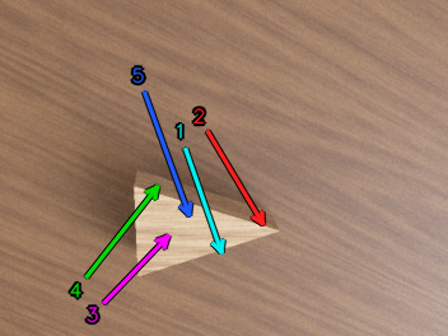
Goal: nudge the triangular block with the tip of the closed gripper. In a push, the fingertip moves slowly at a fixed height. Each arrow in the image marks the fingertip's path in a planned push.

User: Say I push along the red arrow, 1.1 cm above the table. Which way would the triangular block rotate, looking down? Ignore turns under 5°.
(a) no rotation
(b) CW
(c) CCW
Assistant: b

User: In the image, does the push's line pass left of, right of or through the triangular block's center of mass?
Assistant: Right of it

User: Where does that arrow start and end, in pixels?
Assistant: From (208, 131) to (262, 223)
